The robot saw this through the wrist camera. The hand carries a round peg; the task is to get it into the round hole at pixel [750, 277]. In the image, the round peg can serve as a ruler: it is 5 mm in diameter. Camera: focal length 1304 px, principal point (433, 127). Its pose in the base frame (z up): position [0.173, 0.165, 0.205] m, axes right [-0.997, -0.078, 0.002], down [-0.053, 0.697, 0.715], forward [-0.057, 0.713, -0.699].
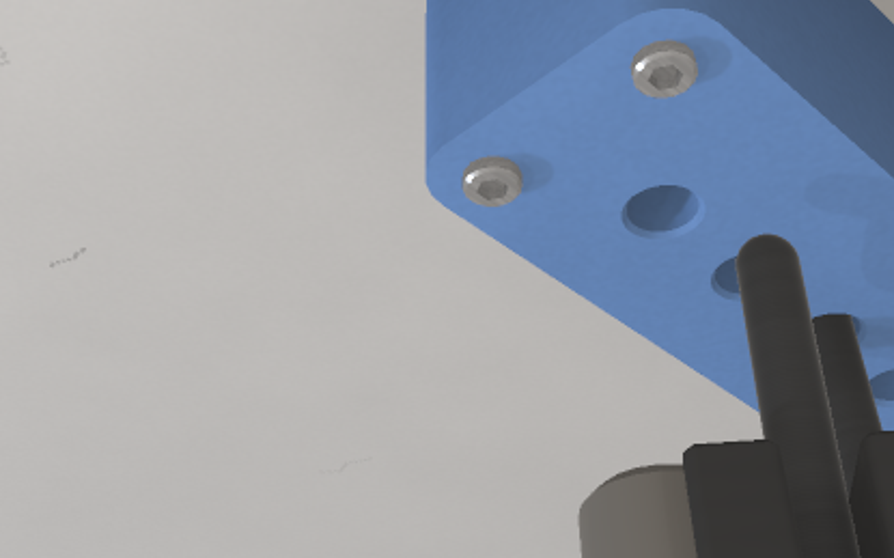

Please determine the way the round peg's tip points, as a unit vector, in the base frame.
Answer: [-0.02, -0.05, -1.00]
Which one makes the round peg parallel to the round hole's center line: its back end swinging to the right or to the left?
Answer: right
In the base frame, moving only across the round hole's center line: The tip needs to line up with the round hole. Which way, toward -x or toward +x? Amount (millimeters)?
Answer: -x, 3.4 mm
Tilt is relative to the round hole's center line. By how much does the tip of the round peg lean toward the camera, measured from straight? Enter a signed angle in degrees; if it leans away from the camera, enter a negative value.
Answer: 2°
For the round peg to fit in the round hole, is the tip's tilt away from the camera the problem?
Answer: No
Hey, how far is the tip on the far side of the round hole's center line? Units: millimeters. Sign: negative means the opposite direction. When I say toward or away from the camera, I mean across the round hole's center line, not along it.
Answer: -13.3
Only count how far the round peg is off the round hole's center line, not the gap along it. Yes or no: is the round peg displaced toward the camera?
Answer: Yes
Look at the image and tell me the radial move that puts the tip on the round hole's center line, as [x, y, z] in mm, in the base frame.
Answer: [-3.4, 13.0, 0.0]
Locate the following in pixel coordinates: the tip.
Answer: (763, 240)
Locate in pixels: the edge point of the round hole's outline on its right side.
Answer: (784, 271)
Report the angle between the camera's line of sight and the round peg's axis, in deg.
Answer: 54 degrees
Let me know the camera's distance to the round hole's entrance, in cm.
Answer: 12.3 cm
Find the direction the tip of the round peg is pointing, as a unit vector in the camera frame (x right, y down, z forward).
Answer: [0.02, -0.75, 0.66]
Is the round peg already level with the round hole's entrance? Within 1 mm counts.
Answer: no
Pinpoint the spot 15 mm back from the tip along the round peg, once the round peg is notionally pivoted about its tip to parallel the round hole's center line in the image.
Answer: (800, 401)
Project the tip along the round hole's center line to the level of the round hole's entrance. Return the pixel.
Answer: (749, 180)
